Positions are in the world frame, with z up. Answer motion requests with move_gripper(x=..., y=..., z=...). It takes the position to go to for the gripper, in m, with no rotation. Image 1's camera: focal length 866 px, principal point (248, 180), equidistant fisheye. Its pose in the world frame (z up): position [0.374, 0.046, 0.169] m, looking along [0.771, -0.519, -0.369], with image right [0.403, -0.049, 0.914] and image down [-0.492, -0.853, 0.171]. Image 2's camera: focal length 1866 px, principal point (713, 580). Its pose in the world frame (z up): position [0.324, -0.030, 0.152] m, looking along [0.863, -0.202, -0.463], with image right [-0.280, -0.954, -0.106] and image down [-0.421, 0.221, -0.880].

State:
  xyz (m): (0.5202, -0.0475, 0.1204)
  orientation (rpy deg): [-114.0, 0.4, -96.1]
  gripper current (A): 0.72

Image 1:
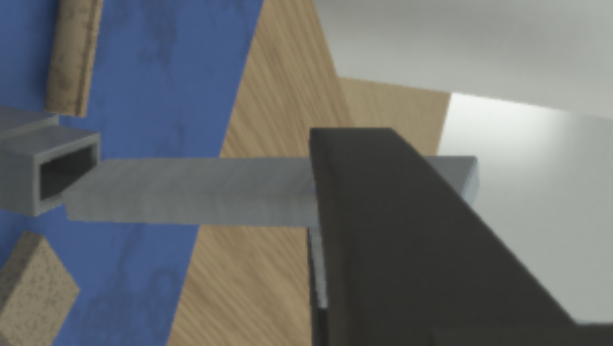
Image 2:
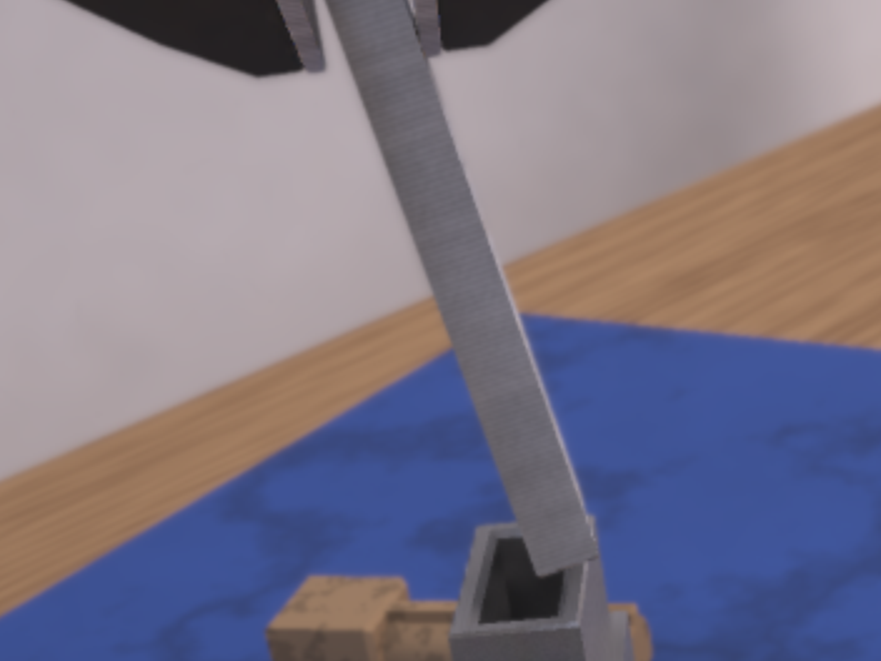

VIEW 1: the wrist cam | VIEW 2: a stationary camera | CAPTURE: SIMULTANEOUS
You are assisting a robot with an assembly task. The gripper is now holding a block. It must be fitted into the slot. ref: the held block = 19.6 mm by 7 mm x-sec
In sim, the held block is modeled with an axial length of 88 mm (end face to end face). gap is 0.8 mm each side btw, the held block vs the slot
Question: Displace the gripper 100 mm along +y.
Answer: move_gripper(x=0.5202, y=0.0525, z=0.1204)

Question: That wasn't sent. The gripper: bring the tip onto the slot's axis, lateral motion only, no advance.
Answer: move_gripper(x=0.5181, y=-0.0426, z=0.1204)
